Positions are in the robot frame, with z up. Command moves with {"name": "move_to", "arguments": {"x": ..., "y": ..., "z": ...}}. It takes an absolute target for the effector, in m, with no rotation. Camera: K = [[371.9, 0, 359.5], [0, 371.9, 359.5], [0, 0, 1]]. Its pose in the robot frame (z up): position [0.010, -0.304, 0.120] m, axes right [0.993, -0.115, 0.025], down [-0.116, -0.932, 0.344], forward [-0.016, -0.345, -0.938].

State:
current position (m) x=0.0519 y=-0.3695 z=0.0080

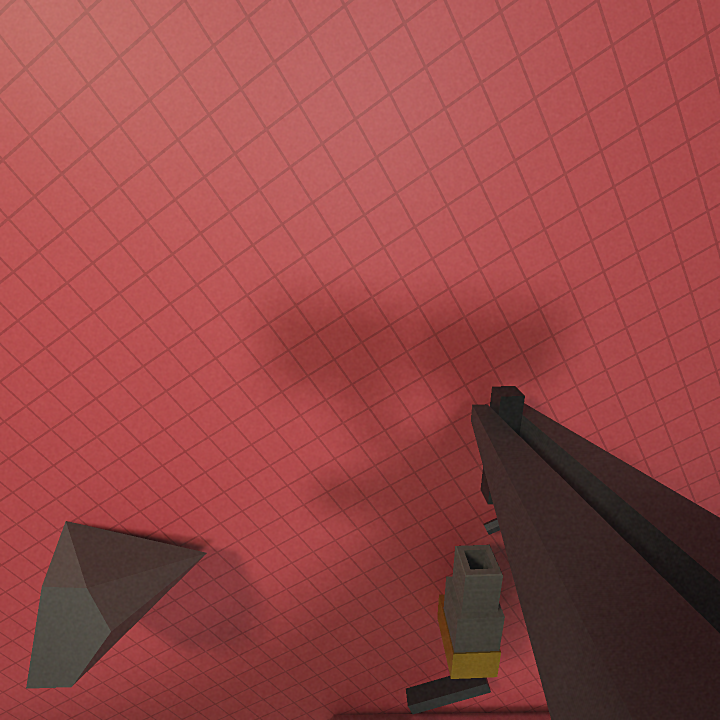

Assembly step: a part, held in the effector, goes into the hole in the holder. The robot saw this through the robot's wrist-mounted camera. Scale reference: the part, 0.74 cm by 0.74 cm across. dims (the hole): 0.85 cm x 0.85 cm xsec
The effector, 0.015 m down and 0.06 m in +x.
{"name": "move_to", "arguments": {"x": 0.1119, "y": -0.3695, "z": -0.0070}}
